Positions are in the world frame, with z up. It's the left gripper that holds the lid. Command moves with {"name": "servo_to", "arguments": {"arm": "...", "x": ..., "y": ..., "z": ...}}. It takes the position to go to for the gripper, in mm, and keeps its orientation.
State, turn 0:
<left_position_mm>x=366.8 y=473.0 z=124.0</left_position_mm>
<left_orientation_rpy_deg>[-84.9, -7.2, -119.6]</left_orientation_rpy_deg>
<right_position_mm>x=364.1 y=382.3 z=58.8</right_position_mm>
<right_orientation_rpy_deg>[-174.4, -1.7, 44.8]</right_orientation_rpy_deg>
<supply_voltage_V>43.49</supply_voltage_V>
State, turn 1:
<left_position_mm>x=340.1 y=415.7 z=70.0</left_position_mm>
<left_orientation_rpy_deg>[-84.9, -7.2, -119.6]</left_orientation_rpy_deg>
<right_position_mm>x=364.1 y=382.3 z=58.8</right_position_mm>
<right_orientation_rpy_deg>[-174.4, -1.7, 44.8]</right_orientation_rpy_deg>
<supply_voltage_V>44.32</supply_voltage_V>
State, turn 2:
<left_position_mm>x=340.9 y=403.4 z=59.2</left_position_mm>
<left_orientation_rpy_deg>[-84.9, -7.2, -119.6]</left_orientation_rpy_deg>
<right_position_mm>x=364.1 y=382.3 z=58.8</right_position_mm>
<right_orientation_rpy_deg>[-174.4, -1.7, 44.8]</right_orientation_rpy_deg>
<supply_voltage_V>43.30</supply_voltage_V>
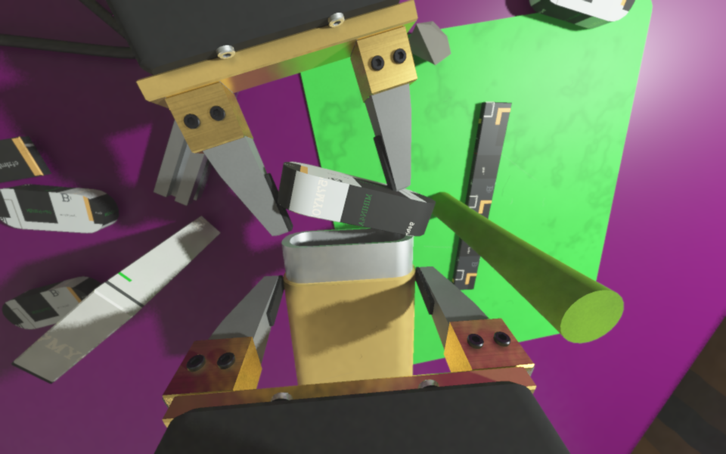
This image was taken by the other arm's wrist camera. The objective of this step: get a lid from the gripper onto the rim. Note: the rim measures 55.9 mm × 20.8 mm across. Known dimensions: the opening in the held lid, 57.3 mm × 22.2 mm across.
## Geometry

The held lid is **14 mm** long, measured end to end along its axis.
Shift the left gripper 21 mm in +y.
{"name": "servo_to", "arguments": {"arm": "left", "x": 340.9, "y": 424.4, "z": 59.2}}
